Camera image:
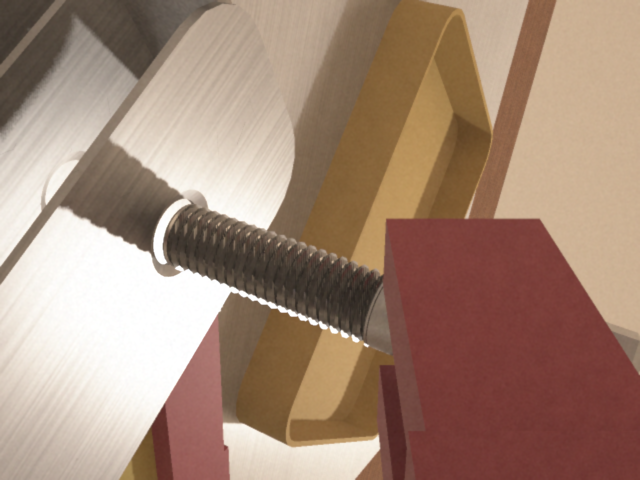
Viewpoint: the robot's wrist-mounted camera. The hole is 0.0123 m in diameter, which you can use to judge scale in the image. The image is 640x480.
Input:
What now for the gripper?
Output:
It's lined up and straight, so guide it straight in.
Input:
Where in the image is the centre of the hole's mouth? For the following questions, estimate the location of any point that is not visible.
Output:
(181, 233)
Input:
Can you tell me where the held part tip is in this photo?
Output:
(182, 234)
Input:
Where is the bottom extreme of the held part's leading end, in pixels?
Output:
(170, 265)
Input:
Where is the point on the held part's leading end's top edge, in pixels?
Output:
(194, 204)
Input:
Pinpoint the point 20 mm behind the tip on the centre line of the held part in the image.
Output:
(279, 271)
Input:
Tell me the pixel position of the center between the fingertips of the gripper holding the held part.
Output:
(451, 325)
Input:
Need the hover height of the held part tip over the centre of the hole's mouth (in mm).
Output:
0.2
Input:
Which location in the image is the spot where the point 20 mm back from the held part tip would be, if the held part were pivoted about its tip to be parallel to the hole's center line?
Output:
(279, 271)
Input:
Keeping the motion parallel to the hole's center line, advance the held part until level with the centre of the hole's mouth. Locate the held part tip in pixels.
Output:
(181, 234)
